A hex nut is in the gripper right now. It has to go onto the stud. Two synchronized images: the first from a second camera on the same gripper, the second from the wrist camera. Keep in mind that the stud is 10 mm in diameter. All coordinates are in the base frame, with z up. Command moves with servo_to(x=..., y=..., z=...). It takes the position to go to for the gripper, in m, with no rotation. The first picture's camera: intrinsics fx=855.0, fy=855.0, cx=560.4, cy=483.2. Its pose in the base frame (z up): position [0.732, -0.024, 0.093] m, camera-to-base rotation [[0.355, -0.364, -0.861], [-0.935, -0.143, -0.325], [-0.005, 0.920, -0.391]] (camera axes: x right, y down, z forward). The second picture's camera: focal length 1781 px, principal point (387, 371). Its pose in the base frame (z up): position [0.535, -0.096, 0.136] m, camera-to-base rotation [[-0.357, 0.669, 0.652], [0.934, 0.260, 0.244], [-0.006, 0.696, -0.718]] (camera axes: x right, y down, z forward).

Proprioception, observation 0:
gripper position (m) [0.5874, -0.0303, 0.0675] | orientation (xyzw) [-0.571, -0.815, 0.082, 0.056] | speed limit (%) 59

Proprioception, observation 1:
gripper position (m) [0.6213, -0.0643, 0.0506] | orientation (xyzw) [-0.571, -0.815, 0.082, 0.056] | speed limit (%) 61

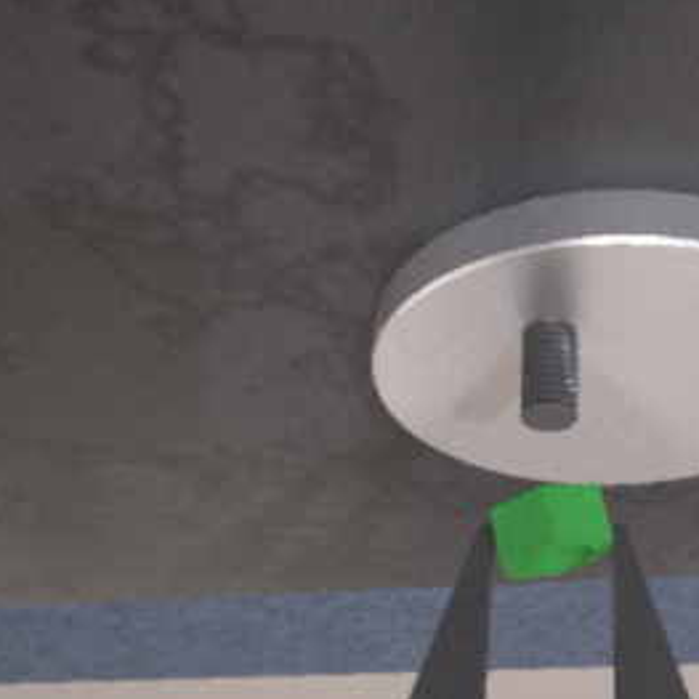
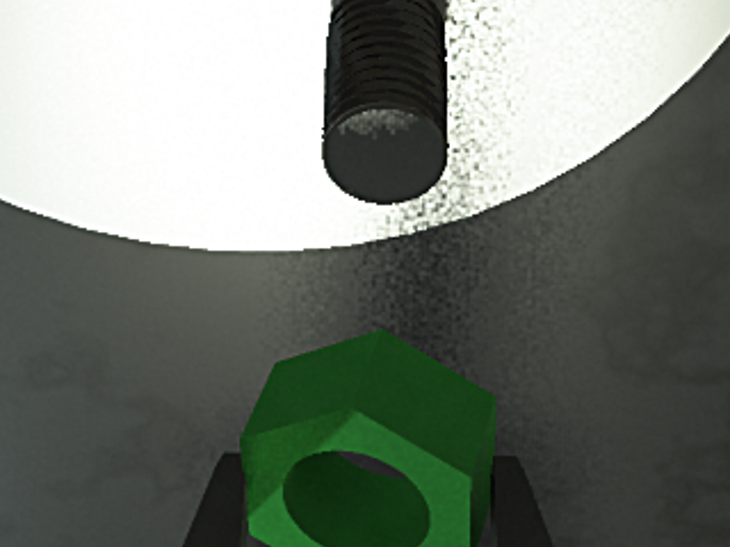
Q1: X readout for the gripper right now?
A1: 0.6213 m
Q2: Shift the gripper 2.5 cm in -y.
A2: servo_to(x=0.6213, y=-0.0893, z=0.0506)
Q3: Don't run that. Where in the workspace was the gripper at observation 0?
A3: [0.5874, -0.0303, 0.0675]
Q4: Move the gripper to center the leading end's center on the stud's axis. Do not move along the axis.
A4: servo_to(x=0.6126, y=-0.0679, z=0.0506)
